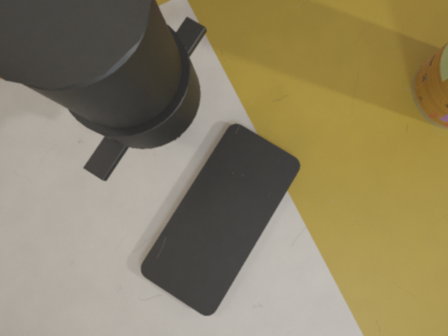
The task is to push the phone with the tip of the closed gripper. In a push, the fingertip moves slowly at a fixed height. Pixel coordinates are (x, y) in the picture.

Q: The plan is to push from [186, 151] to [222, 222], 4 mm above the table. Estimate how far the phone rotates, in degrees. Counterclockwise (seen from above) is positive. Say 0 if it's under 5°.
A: 0

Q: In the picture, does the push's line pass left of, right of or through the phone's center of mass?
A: Through it

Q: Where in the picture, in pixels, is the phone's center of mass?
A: [222, 215]

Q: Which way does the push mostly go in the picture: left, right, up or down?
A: down
